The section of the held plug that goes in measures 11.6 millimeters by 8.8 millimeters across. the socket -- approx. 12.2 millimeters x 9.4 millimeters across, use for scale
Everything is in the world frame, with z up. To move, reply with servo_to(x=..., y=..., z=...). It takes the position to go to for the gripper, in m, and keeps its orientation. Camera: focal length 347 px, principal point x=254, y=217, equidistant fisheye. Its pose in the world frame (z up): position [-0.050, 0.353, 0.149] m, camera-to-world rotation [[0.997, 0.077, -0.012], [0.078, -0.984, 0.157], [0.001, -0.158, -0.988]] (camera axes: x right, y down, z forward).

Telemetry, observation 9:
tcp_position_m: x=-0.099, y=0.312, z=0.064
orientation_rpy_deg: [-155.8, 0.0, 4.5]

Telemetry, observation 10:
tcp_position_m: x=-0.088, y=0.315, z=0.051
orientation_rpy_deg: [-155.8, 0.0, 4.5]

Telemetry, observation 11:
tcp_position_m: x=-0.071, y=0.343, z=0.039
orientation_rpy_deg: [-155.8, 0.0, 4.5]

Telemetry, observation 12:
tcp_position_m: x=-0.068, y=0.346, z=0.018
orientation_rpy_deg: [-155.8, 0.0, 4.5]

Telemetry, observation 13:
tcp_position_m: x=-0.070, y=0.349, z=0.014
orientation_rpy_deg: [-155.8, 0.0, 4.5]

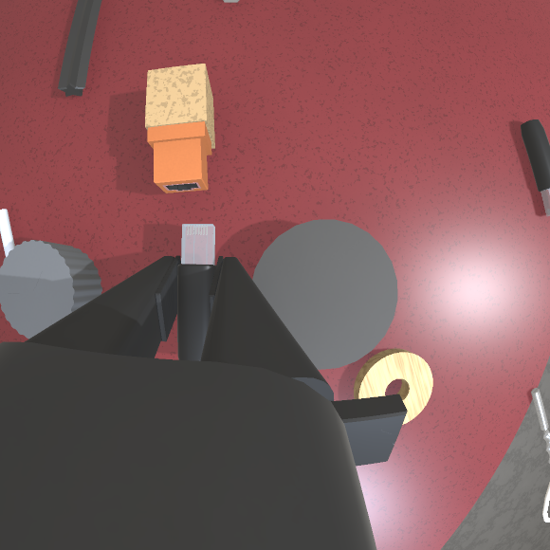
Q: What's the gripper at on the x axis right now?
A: -0.070 m
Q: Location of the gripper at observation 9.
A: x=-0.099, y=0.312, z=0.064
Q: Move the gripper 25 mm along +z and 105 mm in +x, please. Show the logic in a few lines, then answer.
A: Now at x=-0.070, y=0.349, z=0.014
Move by x=0.105, y=0.000, z=0.025
x: -0.070 + 0.105 = 0.035
y: 0.349 + 0.000 = 0.349
z: 0.014 + 0.025 = 0.039
Answer: servo_to(x=0.035, y=0.349, z=0.039)
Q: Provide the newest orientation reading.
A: [-155.8, 0.0, 4.5]
